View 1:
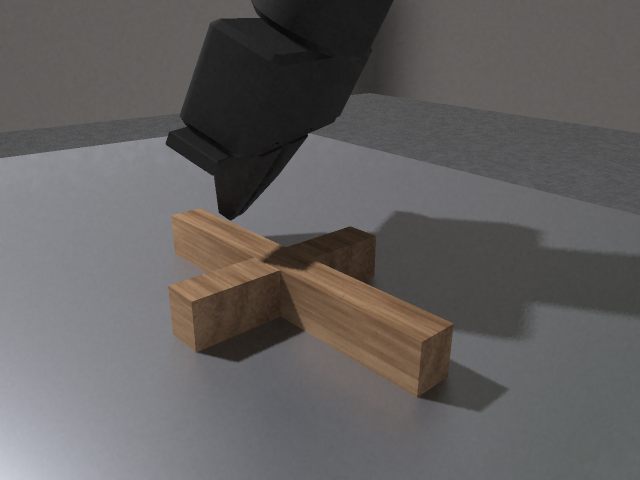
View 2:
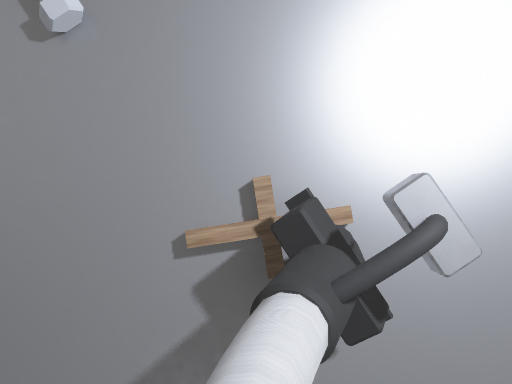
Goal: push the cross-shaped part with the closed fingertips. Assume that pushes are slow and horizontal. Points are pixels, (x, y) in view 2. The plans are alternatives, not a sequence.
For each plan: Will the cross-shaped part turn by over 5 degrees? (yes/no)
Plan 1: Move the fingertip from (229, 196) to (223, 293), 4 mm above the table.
yes
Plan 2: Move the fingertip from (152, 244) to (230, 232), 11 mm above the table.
no
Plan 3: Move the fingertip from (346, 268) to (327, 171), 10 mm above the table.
yes
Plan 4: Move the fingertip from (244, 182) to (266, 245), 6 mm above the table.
yes
